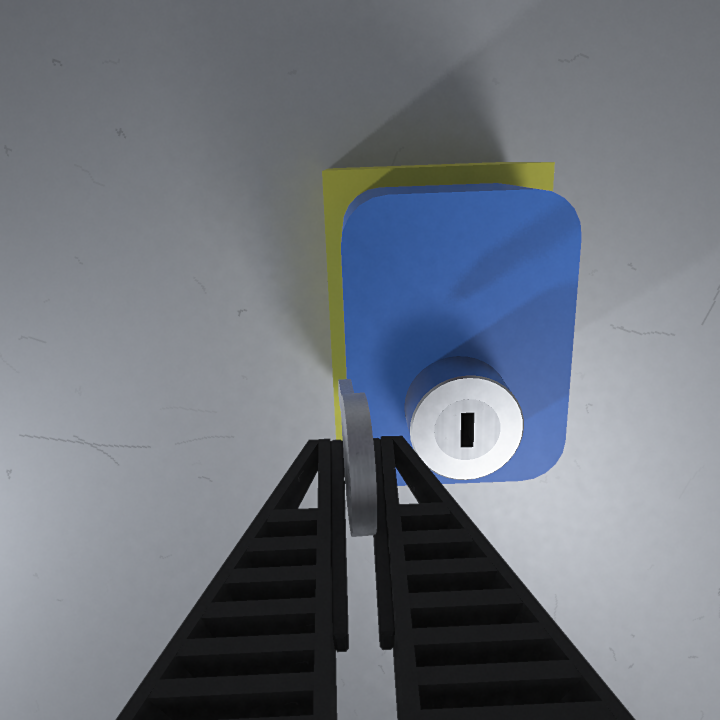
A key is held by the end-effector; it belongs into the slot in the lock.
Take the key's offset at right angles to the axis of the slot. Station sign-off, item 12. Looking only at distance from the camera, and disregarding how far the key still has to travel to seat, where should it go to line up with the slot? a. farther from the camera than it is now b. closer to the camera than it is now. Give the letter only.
a

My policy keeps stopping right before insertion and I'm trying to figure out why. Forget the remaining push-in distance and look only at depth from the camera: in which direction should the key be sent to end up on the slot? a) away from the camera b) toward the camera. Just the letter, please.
a

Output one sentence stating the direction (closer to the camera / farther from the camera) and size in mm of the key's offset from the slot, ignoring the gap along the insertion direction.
The key is 13.8 mm closer to the camera.

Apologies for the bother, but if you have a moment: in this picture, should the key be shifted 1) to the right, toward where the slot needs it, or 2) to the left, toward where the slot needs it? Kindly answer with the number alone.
1

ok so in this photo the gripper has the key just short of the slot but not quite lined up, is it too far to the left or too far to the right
too far to the left

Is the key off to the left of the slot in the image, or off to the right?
It's off to the left.

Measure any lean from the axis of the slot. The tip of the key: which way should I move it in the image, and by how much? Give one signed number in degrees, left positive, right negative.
-4°
